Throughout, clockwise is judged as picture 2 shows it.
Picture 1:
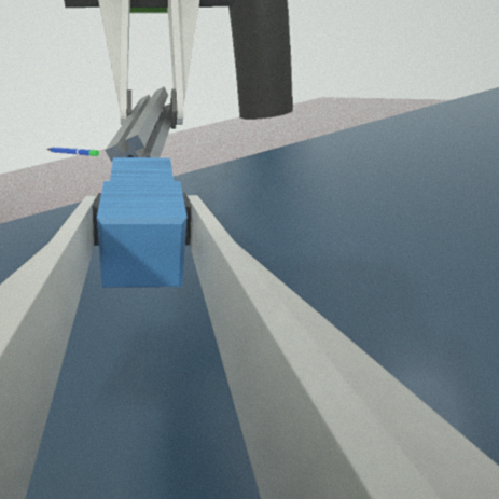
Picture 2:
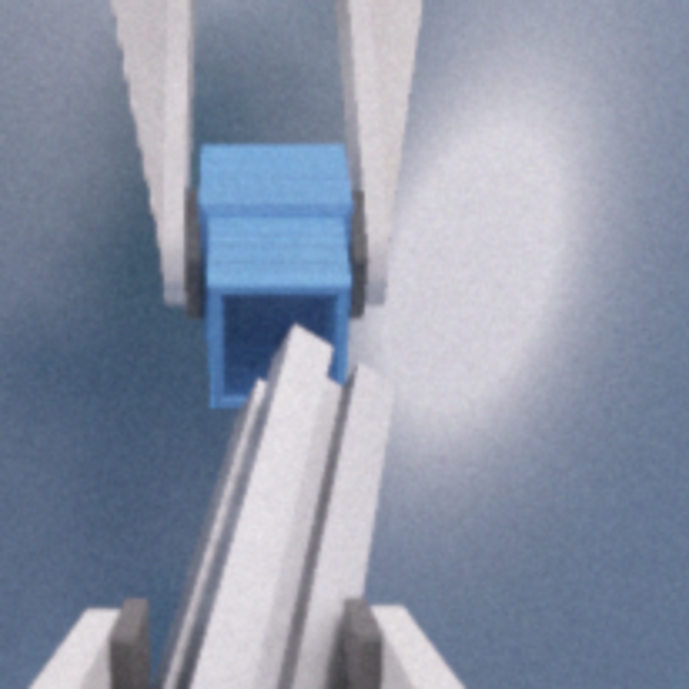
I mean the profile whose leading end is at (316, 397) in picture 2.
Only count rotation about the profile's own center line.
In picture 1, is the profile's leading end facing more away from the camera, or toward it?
Toward

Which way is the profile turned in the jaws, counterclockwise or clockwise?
Clockwise

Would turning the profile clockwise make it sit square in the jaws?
No
